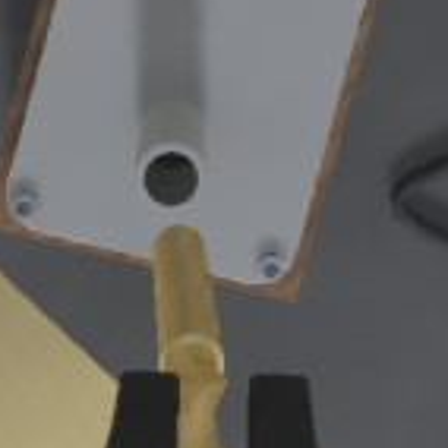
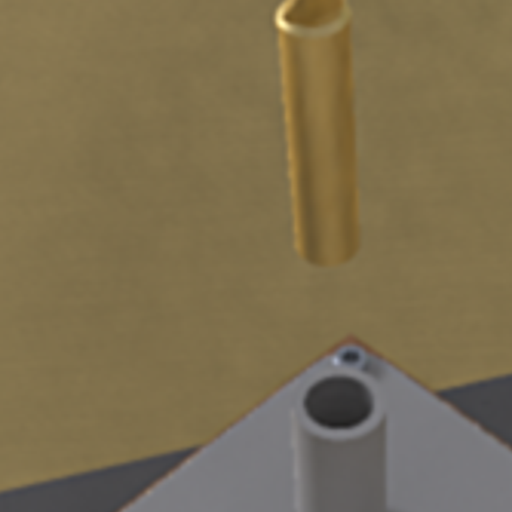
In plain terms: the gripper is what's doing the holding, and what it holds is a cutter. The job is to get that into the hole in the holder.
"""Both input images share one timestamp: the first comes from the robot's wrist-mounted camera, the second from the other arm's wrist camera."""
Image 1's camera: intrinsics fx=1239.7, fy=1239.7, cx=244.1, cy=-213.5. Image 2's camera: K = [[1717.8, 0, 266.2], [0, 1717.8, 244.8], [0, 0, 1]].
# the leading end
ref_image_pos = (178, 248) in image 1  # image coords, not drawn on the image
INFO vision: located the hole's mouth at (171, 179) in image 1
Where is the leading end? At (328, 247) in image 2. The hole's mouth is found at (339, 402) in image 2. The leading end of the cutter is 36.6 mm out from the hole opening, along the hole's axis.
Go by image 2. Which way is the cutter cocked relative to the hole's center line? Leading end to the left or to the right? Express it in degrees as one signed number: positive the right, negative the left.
1.5

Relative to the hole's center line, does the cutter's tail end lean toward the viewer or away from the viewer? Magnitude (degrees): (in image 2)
Toward, 2.2°

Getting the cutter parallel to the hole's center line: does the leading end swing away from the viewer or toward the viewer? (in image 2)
Toward

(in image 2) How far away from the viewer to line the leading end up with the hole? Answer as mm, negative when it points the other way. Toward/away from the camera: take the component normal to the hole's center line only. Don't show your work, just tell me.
1.0

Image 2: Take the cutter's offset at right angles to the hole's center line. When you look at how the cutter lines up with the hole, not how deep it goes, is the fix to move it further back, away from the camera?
Yes

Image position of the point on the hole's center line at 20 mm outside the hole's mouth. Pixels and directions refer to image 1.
(170, 213)

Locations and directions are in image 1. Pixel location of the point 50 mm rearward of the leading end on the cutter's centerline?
(194, 385)

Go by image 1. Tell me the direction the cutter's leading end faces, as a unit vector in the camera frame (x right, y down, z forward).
[-0.10, -0.02, 0.99]

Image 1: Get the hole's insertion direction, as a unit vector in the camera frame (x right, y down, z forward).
[-0.05, -0.02, 1.00]

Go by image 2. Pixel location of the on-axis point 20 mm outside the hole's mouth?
(337, 318)

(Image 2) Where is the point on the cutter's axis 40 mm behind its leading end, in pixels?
(315, 39)

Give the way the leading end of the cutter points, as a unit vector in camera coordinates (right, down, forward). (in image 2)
[0.07, 0.69, 0.73]

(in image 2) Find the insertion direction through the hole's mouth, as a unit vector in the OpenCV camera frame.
[0.04, 0.71, 0.70]

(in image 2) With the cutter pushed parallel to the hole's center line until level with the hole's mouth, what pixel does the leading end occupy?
(332, 407)

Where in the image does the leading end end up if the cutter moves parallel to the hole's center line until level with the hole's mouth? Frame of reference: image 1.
(178, 181)
